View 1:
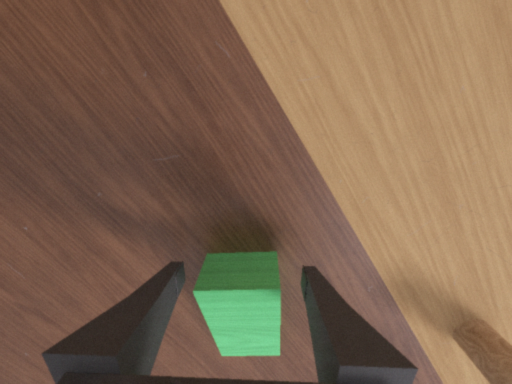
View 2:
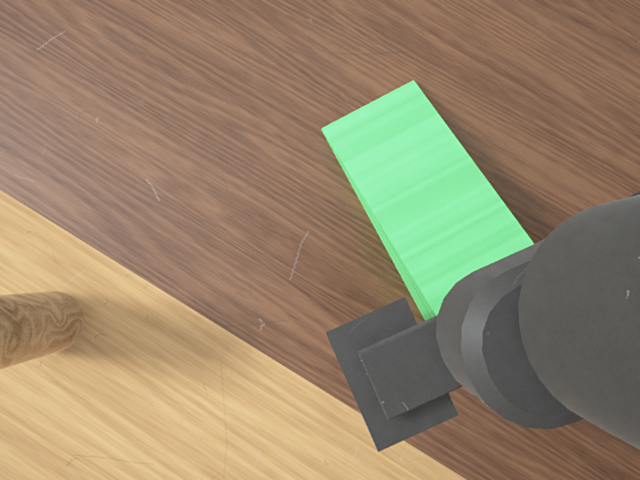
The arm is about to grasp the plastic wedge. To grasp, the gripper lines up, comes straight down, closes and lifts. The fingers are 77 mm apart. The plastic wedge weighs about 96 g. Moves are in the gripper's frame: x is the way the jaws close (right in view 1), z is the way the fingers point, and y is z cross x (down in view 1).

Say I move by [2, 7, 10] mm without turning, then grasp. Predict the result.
It's held firmly, and lifts cleanly.

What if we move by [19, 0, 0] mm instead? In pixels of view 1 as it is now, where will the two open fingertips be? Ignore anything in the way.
[212, 271] and [330, 275]
